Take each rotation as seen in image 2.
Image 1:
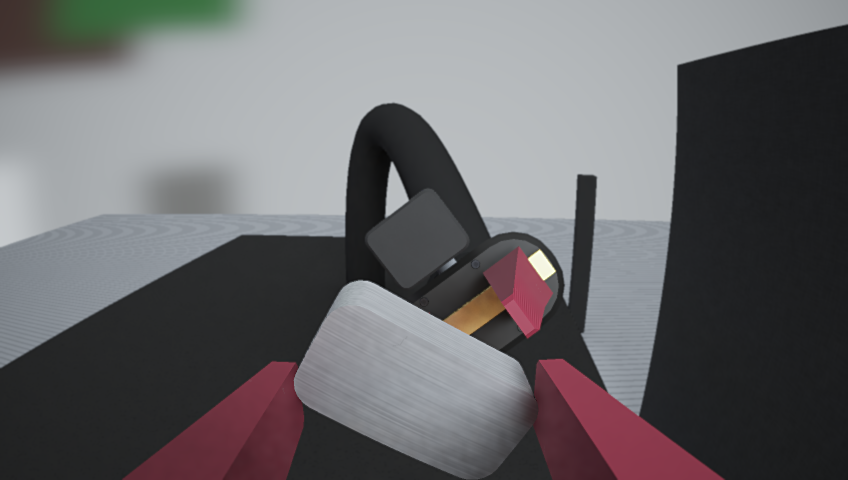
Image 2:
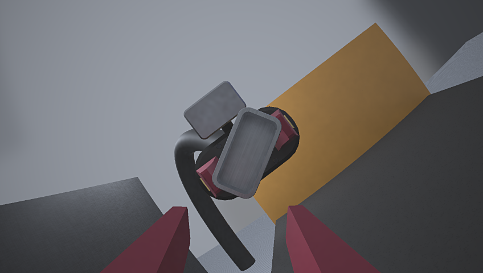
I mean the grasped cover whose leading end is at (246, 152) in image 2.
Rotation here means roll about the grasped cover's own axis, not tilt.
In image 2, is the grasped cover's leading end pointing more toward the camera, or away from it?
toward
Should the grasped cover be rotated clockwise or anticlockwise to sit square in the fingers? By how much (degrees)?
clockwise, 30.7°
